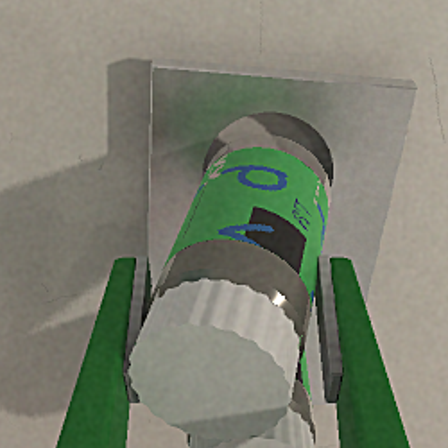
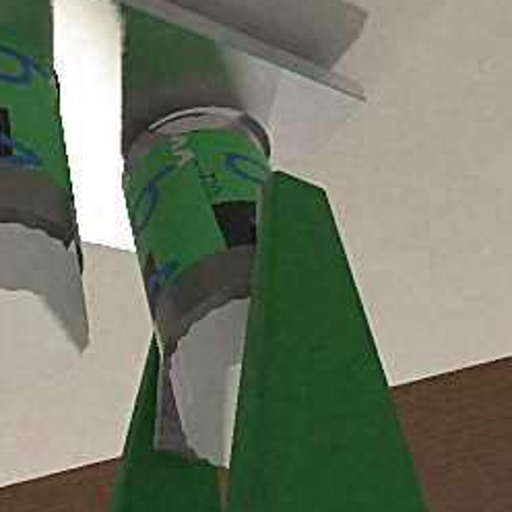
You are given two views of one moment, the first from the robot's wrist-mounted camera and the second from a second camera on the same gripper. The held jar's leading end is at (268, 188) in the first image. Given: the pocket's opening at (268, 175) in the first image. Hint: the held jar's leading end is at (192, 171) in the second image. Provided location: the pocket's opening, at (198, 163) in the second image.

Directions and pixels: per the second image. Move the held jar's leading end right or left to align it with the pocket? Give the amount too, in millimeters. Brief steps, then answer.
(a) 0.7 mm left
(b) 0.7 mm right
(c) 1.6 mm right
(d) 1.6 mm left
Leading end at (192, 171), pocket at (198, 163)
Gap along the axis ≈ 3.1 mm
Pushed straight in, it lands at (190, 161)
Its miss has a component of 7.2 px left
Scale that way ≈ 4.61 px/mm
Offset = 7.2 / 4.61 = 1.6 mm
Answer: c
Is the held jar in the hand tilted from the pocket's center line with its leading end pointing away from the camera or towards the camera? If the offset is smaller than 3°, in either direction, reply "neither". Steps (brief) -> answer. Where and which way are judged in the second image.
Leading end at (192, 171)
30 mm back along its center line: (223, 261)
If it were straight, that would be at (222, 284)
The difference has a component of 18.7 px towards the camera
At about 2.96 px/mm, that's 18.7 / 2.96 = 6.3 mm
Its tail end leans asin(6.3 / 30) = 12° that way, so its leading end points away from the camera
Answer: away
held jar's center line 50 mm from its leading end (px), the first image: (227, 322)
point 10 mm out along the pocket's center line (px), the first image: (269, 193)
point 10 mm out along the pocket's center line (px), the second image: (207, 197)
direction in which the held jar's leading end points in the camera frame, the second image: [-0.23, -0.68, 0.70]
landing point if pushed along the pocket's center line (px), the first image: (267, 182)
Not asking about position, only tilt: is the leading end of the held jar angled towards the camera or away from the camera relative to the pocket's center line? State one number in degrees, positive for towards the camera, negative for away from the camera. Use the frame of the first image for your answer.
4
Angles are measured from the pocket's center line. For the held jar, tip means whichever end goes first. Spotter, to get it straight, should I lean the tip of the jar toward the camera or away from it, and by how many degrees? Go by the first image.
Away from the camera, 4°
